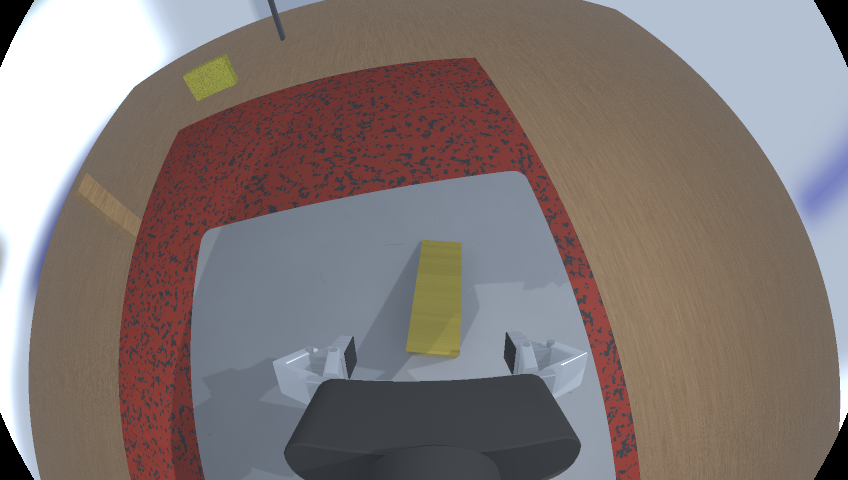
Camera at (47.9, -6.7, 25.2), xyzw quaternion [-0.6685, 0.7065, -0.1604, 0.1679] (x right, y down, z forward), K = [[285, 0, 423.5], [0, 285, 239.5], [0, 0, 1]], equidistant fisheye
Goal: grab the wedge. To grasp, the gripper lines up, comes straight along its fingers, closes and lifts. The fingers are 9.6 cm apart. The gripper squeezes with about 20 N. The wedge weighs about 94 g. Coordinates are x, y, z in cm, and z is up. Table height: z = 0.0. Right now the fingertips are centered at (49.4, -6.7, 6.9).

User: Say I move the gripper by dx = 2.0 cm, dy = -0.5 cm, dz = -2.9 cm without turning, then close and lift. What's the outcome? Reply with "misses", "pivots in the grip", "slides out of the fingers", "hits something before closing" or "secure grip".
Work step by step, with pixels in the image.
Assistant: Open fingertips: (371, 325) and (498, 321)
Their height above the table: 4.0 cm
Way in: clear.
The fingers overlap it by 1.2 cm from their tips.
Width at the pads: 3.9 cm
Once gripped, the pads press on it about 10° from head-on.
Weight: about 94 g
Center of mass: (436, 310)
The pads can hold that.
Answer: secure grip

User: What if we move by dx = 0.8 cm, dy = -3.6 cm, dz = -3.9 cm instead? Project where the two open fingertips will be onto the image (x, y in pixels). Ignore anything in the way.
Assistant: (414, 342) and (534, 334)

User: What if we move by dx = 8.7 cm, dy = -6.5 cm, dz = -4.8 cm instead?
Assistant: (443, 252) and (544, 248)

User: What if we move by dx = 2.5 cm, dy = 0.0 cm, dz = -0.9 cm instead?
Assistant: (359, 314) and (497, 310)

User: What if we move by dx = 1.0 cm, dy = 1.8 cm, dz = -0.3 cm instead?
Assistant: (330, 334) and (474, 333)

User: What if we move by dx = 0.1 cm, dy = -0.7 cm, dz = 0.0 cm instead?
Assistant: (365, 347) and (514, 342)

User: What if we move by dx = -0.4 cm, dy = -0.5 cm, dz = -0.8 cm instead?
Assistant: (365, 356) and (509, 351)

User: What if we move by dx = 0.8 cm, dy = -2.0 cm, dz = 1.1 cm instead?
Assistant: (382, 334) and (537, 326)

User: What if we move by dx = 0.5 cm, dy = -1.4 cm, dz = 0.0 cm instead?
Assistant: (376, 341) and (523, 335)
